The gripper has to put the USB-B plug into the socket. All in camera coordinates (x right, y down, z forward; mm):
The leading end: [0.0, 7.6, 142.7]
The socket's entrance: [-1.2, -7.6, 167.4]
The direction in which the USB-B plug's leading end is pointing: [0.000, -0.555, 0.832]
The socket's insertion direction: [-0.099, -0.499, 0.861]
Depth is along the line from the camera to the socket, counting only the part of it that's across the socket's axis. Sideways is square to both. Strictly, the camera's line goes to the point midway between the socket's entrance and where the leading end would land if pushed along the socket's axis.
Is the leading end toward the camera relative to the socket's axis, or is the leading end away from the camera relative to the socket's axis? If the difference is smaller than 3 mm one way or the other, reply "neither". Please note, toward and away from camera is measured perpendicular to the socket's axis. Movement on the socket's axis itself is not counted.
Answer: neither
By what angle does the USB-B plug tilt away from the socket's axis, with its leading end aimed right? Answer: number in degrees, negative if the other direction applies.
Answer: 6
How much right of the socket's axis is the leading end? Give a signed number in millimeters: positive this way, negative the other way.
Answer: -2
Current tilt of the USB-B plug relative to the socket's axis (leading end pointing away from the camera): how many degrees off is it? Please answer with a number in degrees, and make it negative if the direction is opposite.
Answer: -3
